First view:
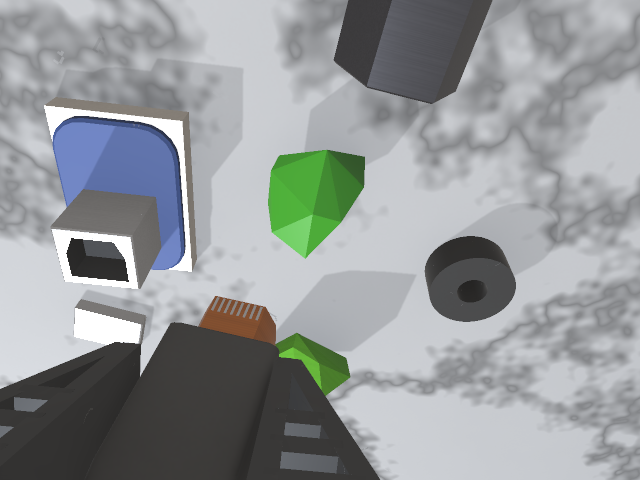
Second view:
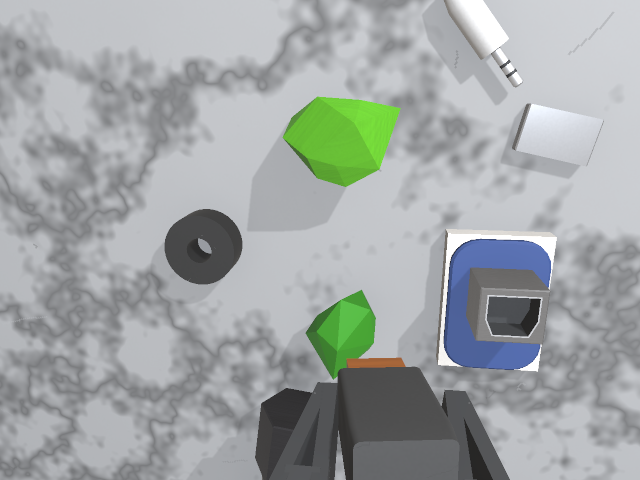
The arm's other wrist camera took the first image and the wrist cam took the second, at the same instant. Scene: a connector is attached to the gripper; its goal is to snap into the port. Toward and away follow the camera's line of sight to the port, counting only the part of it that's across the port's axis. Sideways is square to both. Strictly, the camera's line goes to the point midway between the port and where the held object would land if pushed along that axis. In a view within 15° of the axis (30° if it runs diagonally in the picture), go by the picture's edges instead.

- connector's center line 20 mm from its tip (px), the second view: (385, 416)
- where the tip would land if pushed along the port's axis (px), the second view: (374, 336)
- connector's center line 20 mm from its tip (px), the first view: (205, 403)
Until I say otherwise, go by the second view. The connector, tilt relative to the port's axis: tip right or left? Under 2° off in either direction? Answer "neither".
left
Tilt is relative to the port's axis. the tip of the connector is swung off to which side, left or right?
left
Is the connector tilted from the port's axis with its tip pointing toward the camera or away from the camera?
away
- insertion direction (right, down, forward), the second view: [0.12, -0.28, 0.95]
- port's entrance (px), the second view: (512, 316)
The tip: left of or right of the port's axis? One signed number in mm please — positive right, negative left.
-44
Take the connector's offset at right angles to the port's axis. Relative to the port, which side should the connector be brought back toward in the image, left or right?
Right
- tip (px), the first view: (241, 320)
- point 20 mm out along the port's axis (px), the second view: (530, 347)
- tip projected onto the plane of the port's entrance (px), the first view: (259, 248)
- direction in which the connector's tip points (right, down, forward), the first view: [0.21, -0.64, 0.74]
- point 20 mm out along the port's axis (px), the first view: (61, 312)
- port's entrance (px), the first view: (96, 260)
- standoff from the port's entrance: 26 mm
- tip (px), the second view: (373, 379)
